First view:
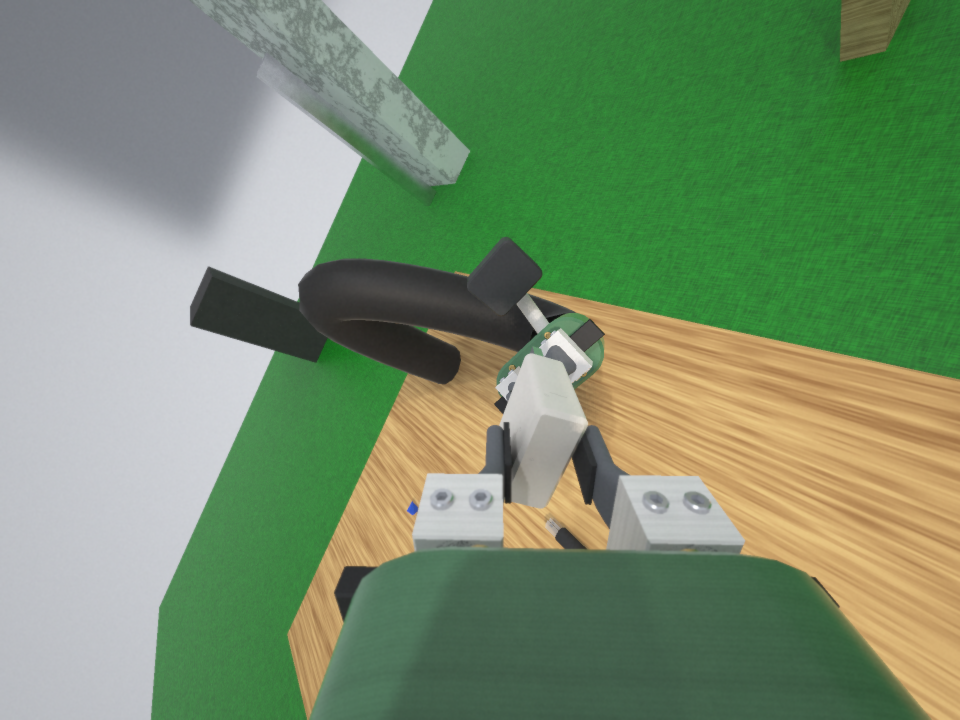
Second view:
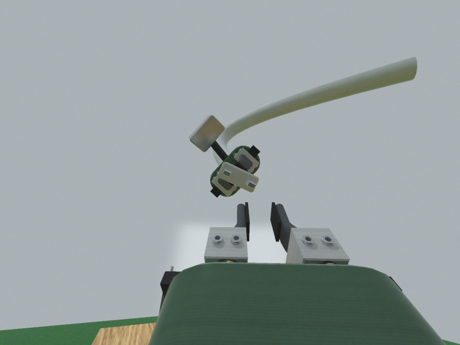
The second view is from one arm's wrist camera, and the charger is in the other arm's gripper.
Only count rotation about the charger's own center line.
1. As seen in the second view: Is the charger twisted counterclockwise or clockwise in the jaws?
Counterclockwise
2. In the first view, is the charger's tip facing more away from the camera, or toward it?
Away
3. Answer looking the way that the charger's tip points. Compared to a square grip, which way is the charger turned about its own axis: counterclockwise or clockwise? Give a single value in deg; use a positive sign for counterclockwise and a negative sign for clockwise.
-17.5
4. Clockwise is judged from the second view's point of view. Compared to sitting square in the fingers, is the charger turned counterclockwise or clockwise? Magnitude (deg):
Counterclockwise, 17.5°
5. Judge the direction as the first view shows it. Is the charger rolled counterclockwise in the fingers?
No
